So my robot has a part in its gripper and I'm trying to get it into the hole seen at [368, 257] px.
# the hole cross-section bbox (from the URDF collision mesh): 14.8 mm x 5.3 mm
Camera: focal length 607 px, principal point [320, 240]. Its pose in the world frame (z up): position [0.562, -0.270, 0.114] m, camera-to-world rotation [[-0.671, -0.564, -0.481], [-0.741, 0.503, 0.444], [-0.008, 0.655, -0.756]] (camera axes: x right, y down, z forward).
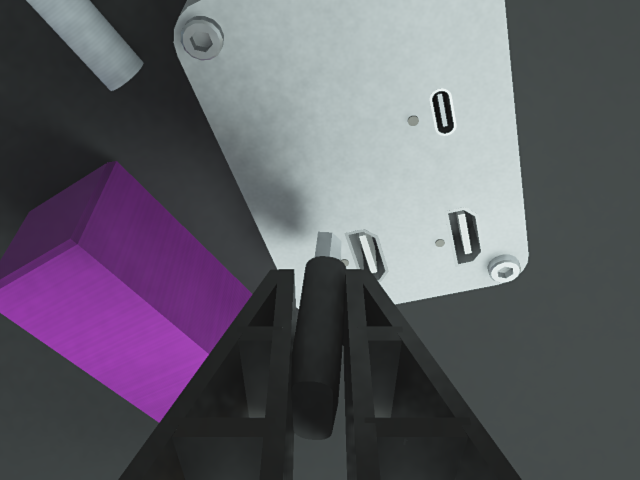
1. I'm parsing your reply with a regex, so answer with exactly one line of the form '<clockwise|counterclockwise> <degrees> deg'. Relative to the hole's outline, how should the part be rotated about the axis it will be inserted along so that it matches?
counterclockwise 16 deg

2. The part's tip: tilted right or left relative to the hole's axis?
right

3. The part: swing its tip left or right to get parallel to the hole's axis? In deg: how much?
left, 5°

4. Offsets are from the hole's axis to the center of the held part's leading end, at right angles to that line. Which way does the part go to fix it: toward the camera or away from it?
Away from the camera, 8.8 mm.

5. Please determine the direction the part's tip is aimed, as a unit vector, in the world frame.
[-0.04, -0.08, -1.00]

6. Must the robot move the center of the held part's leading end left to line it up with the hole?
no

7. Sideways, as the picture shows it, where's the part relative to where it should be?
Too far left

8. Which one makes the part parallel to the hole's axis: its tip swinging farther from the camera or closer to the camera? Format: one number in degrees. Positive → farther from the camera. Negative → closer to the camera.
+1

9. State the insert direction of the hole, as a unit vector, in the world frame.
[0.00, 0.00, -1.00]

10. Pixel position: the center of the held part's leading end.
[329, 258]

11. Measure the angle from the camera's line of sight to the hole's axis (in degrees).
43°

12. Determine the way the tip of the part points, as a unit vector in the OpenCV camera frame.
[0.09, -0.67, 0.74]

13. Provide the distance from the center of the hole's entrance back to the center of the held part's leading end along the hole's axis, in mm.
9.4 mm

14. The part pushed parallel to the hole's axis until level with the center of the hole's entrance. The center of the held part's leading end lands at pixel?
[329, 227]
